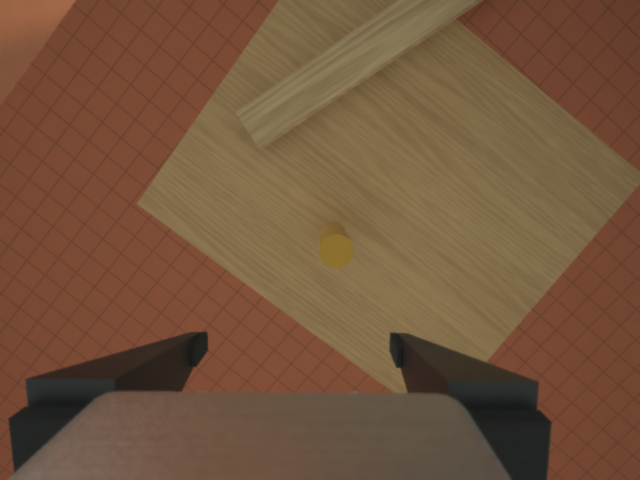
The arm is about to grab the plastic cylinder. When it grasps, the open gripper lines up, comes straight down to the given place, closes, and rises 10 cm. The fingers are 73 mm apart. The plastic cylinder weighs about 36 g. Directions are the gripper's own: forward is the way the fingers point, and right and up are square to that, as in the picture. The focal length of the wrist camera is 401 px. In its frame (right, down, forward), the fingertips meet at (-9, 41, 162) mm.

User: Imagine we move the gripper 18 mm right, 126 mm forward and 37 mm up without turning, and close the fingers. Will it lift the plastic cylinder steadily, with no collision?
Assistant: No

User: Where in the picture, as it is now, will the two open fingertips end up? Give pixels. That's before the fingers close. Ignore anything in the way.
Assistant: (283, 222) and (387, 223)

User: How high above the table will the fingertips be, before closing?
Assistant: 77 mm

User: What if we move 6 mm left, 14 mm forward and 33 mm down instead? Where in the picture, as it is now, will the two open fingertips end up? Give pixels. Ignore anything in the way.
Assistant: (207, 398) and (370, 399)

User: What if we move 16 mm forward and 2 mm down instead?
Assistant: (218, 331) and (383, 332)
